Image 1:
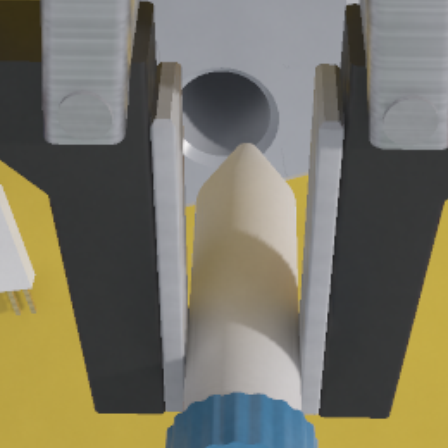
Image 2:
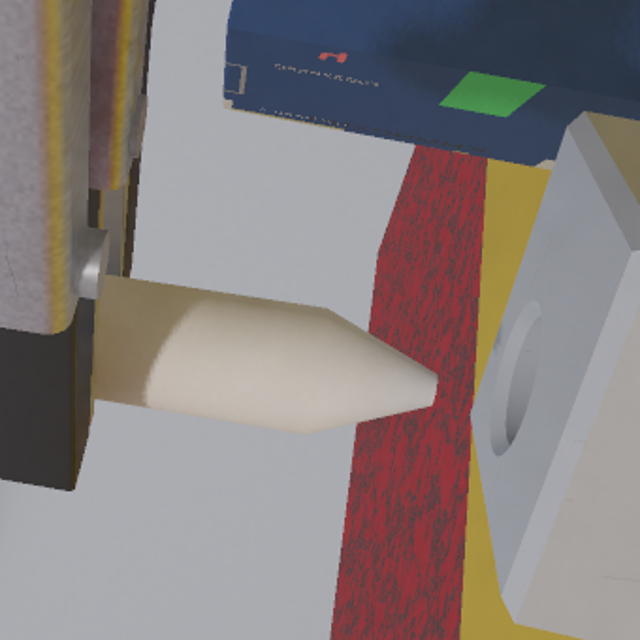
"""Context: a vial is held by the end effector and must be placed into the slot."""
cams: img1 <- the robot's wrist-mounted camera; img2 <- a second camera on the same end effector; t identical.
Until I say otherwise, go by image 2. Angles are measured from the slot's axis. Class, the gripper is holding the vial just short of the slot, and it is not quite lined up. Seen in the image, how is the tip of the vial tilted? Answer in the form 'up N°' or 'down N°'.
up 3°

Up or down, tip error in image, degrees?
Up 3°

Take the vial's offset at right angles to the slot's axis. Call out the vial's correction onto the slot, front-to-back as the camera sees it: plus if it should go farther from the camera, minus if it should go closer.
+2.4 mm

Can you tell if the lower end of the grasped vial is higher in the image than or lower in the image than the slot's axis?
lower
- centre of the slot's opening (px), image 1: [221, 119]
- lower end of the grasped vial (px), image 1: [246, 152]
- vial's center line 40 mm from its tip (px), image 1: [242, 375]
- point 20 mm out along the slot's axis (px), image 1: [214, 206]
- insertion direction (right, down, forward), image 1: [0.05, -0.70, 0.71]
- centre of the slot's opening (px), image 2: [514, 378]
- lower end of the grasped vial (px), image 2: [433, 390]
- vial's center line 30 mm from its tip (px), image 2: [124, 340]
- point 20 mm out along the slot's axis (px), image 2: [308, 335]
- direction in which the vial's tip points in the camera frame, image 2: [0.98, 0.16, -0.15]
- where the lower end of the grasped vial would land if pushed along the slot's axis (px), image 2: [514, 407]
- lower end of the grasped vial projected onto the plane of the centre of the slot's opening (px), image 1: [248, 121]

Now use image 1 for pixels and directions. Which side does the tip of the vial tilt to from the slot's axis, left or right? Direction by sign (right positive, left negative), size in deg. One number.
-1

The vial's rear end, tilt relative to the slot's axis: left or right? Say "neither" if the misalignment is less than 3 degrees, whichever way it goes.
neither
